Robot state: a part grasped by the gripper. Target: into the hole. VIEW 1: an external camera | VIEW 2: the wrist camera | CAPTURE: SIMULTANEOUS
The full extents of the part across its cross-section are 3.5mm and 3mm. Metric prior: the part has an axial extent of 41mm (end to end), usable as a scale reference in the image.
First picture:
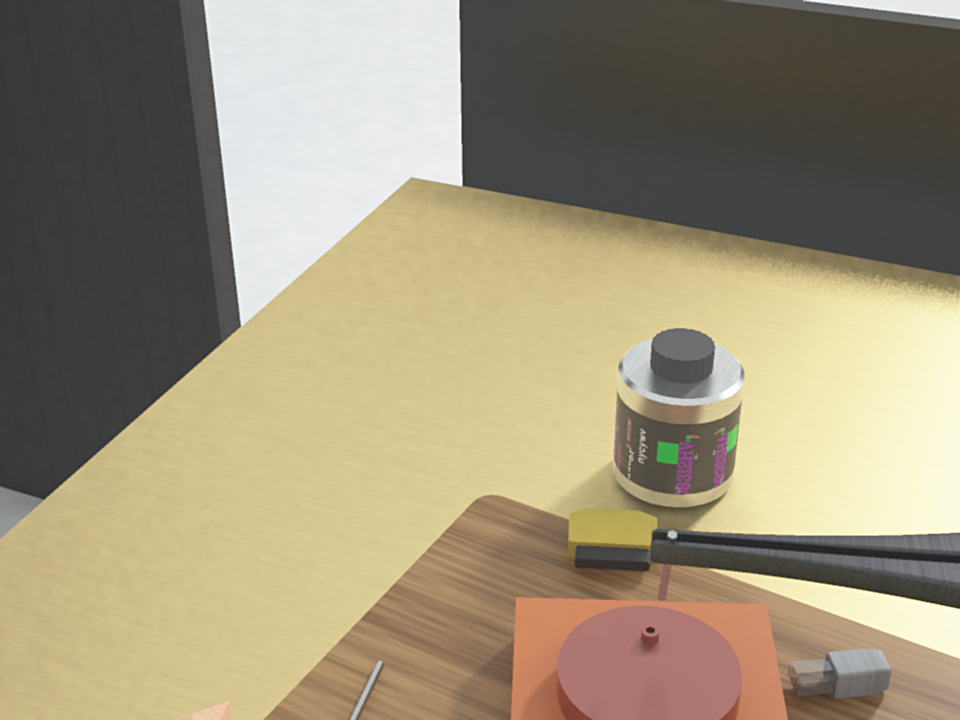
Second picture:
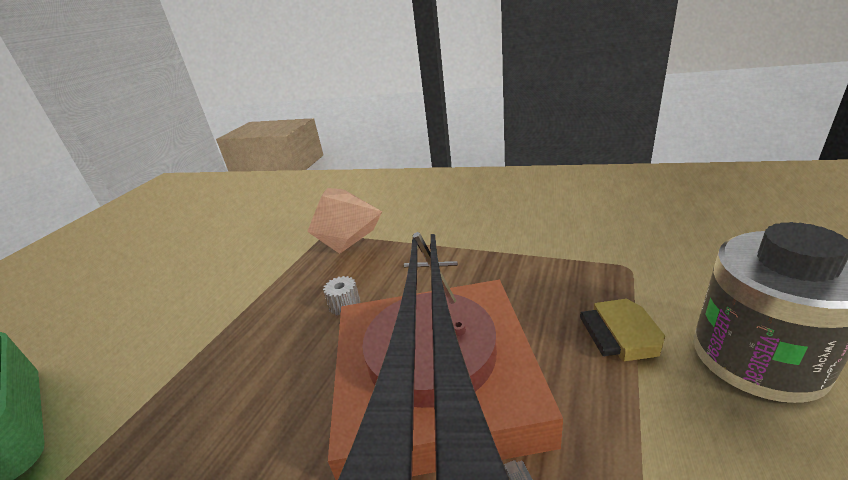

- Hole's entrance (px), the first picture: [650, 630]
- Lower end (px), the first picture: [661, 597]
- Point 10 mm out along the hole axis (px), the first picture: [651, 609]
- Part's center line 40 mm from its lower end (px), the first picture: [672, 536]
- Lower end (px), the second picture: [452, 301]
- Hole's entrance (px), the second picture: [458, 324]
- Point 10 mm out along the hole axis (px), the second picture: [456, 309]
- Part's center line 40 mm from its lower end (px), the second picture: [417, 236]
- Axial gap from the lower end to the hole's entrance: 17.6 mm
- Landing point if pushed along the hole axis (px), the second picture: [456, 329]
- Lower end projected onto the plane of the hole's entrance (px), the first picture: [658, 633]

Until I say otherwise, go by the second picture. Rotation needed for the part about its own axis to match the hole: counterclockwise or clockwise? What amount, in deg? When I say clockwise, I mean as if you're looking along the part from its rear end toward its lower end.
Hard to tell from this view: probably between 0.0 deg and 33.0 deg counterclockwise. A closer look or another angle would help.

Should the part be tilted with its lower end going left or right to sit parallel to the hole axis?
Left

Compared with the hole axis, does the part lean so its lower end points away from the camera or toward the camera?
Away

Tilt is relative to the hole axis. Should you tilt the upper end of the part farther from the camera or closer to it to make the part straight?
farther

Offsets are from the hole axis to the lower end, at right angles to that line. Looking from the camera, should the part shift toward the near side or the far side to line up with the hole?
Far side

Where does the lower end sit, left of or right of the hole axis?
Left

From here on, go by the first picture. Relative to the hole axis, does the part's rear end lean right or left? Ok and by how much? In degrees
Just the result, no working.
Right, 2.7 deg

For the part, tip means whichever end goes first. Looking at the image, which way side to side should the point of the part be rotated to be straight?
Right
